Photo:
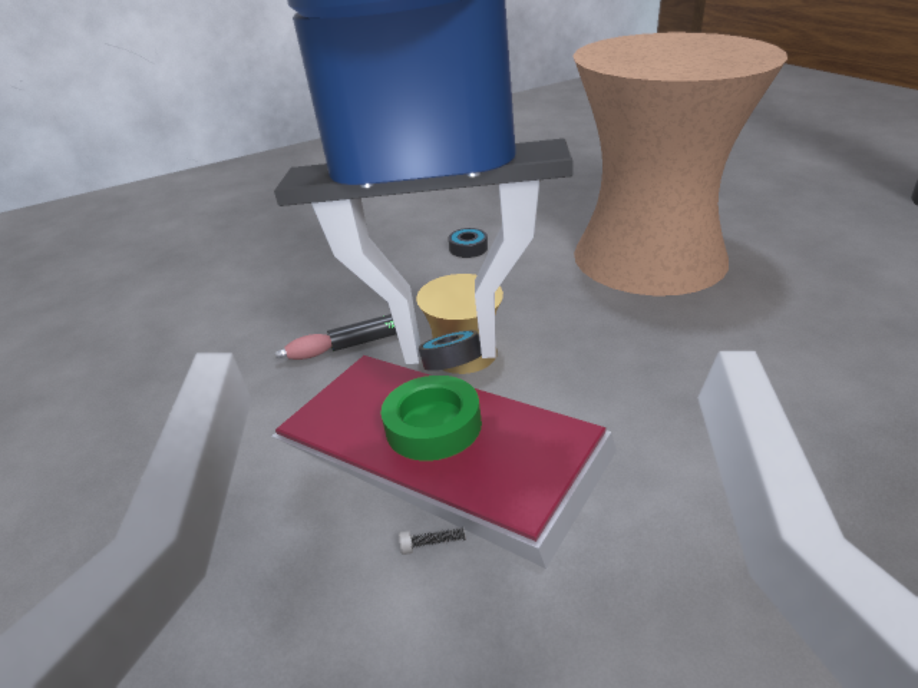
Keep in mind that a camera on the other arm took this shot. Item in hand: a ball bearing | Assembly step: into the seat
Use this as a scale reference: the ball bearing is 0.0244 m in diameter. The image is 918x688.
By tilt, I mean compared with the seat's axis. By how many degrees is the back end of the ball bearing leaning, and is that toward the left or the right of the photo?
6°, toward the left.
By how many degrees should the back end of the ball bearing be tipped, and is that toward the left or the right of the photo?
6°, toward the right.
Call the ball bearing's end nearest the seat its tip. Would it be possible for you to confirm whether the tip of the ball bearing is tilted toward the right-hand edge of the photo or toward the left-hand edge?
It is tilted toward the right-hand edge.
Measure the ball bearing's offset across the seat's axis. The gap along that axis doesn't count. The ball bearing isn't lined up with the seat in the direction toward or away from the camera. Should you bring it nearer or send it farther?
Nearer
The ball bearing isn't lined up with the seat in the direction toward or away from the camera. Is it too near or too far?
Too far
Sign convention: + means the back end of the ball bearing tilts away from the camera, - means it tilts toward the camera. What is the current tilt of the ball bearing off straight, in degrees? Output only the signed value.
+22
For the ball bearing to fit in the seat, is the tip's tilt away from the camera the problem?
No
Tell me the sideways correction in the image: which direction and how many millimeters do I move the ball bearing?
Left, 12 mm
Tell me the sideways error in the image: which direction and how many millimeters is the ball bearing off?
Right, 12 mm
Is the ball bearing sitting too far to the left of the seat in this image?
No
